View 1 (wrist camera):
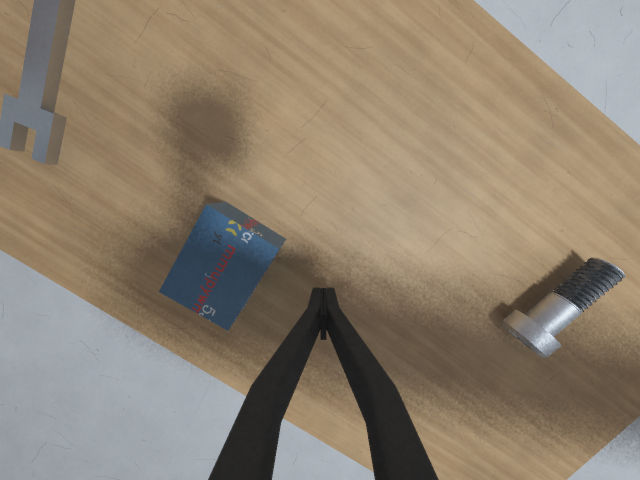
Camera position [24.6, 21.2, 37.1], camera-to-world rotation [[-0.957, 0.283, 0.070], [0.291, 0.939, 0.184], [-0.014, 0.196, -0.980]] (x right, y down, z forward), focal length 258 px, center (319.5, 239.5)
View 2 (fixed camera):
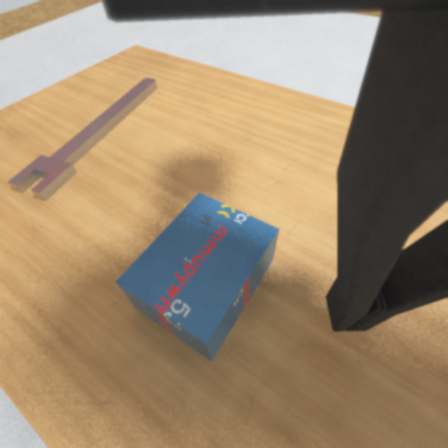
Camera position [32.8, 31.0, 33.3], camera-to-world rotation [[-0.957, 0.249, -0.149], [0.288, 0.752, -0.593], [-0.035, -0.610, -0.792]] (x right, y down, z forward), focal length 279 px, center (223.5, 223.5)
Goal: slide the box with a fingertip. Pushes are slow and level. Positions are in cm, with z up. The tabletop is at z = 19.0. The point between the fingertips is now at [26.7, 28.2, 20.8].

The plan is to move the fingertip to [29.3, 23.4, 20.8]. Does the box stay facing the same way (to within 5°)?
No

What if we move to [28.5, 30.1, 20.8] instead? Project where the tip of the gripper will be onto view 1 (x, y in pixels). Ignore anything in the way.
[306, 330]

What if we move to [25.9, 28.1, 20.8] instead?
[335, 294]

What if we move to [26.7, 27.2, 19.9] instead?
[319, 281]
